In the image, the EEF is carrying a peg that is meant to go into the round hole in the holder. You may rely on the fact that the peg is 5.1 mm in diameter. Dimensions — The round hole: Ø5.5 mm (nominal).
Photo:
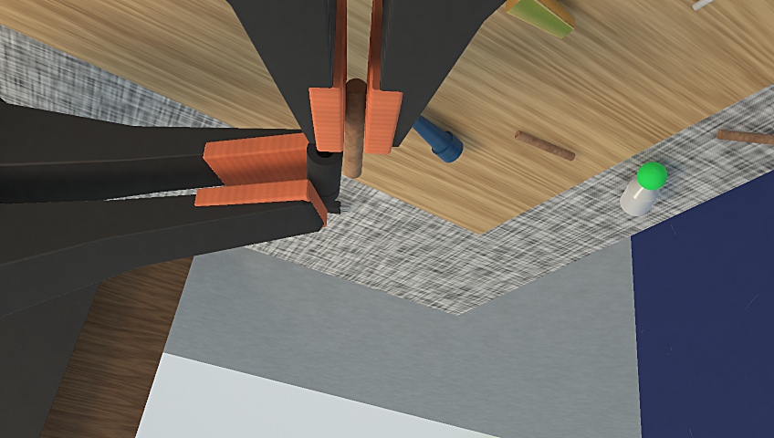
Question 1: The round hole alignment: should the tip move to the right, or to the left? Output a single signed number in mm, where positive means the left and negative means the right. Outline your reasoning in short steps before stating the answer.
Tip at [353, 171], round hole at [325, 150]
Gap along the axis ≈ 0.3 mm
Pushed straight in, it lands at [352, 172]
Its miss has a component of 29.6 px to the right
Scale that way ≈ 3.46 px/mm
Offset = 29.6 / 3.46 = 8.6 mm
Final answer: 8.6
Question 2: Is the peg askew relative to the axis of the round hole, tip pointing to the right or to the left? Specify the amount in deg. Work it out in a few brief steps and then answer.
Tip at [353, 171]
30 mm back along its center line: [355, 106]
If it were straight, that would be at [361, 106]
The difference has a component of 5.5 px to the left
At about 4.09 px/mm, that's 5.5 / 4.09 = 1.3 mm
Its rear end leans asin(1.3 / 30) = 2° that way, so its tip points to the right
Final answer: 2° right
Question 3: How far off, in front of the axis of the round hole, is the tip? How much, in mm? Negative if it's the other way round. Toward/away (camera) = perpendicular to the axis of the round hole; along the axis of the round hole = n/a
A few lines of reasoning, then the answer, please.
Tip at [353, 171], round hole at [325, 150]
Gap along the axis ≈ 0.3 mm
Pushed straight in, it lands at [352, 172]
Its miss has a component of 19.6 px toward the viewer
Scale that way ≈ 2.9 px/mm
Offset = 19.6 / 2.9 = 6.8 mm
Final answer: 6.8
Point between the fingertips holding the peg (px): [355, 114]
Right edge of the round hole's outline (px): [334, 150]
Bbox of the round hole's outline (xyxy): [315, 142, 334, 157]
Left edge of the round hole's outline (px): [315, 149]
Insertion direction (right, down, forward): [-0.11, 0.46, 0.88]
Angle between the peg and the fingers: 15°
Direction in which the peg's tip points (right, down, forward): [-0.07, 0.46, 0.88]
